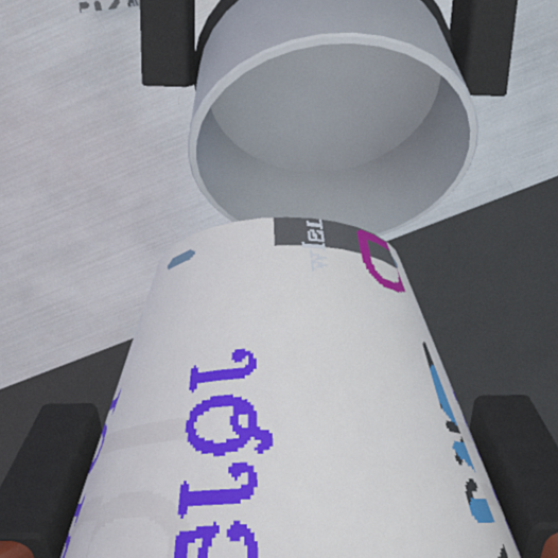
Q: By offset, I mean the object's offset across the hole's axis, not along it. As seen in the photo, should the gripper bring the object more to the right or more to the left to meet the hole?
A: It should bring it more to the right.
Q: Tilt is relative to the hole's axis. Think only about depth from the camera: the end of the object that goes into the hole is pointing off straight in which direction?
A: Toward the camera
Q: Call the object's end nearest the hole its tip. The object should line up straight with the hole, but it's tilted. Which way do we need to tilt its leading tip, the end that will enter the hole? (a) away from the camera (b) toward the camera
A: a
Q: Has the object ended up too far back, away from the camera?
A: Yes
